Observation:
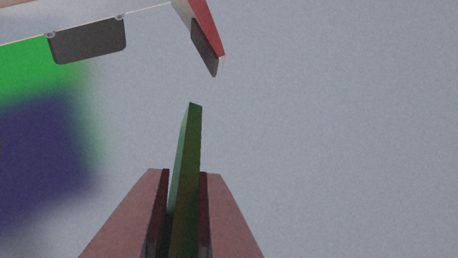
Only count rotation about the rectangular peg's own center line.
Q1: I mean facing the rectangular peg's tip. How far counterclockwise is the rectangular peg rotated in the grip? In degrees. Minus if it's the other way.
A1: 15

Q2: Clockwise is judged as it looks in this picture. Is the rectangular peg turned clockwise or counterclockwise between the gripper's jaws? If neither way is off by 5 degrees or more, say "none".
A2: Clockwise

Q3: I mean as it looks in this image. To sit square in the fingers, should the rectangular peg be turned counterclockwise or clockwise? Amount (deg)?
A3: Counterclockwise, 15 degrees

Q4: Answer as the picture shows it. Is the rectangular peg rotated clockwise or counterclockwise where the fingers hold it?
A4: Clockwise
